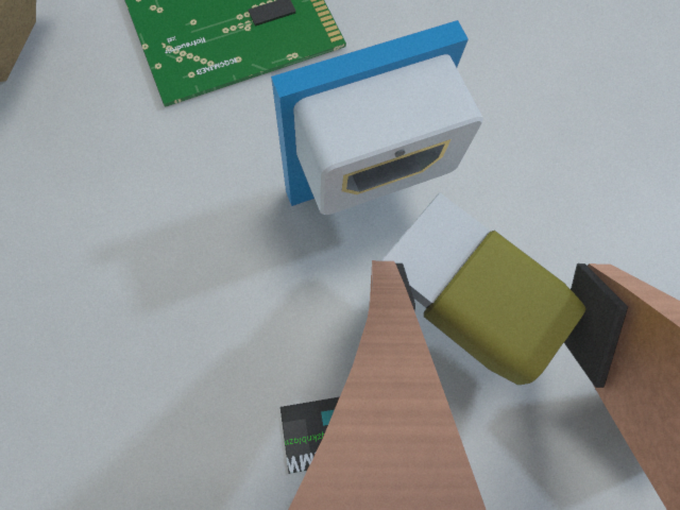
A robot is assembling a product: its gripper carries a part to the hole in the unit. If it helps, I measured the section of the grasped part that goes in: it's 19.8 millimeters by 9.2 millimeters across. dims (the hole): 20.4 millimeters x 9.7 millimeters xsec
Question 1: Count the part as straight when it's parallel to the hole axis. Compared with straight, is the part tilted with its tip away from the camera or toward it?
It's tilted with its tip toward the camera.

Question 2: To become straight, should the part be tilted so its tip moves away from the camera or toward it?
It should be tilted so its tip moves away from the camera.

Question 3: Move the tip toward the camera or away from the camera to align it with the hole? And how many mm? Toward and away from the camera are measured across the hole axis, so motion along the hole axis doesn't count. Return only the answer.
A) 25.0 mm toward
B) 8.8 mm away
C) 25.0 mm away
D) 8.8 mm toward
D

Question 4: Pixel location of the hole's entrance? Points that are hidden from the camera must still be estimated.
(393, 170)

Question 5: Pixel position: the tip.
(406, 233)

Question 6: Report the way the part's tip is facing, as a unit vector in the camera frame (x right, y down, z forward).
[-0.76, -0.62, 0.17]

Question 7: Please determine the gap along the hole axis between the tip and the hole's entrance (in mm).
10.6

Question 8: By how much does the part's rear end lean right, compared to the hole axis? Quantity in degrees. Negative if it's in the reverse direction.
27

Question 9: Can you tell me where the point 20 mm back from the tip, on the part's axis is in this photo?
(483, 293)

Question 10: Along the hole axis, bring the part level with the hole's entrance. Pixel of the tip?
(387, 190)

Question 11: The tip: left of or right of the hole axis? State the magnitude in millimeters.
2.9 mm left

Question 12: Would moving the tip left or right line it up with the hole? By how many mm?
2.9 mm right

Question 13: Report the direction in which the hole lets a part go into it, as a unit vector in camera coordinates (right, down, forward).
[-0.36, -0.89, 0.29]
